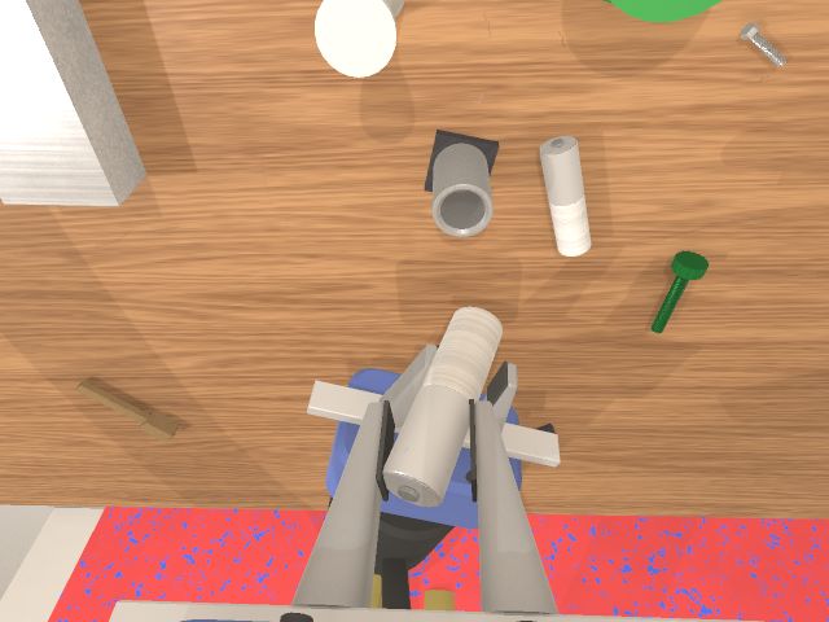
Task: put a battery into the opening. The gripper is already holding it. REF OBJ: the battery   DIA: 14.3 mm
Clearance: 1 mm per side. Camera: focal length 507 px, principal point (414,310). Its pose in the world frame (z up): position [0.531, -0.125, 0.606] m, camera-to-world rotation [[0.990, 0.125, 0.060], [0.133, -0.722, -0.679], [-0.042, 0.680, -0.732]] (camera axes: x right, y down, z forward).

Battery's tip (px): (477,324)
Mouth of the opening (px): (462,212)
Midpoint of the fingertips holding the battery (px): (430,412)
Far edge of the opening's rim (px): (463,231)
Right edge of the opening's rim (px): (485,210)
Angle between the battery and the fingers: 19 deg
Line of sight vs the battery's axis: 50 deg
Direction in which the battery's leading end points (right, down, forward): [0.37, -0.69, 0.62]
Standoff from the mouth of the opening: 58.4 mm
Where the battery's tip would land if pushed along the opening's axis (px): (469,210)
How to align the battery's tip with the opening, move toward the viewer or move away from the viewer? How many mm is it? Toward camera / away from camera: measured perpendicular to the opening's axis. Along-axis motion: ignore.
Away, 0.4 mm
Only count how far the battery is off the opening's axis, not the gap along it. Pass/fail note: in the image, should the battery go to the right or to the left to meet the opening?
To the left
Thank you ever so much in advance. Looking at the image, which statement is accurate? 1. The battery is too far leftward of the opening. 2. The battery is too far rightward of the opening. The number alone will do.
2
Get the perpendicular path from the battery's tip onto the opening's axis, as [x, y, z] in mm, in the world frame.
[-2.3, -1.0, 0.0]
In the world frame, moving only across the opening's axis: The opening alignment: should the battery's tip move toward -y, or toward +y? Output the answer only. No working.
-y
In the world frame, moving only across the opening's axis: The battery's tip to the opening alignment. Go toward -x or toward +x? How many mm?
-x, 2.3 mm
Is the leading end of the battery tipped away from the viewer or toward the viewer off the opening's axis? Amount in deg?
Toward, 3 deg
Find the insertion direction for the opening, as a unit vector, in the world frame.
[0.00, 0.00, -1.00]
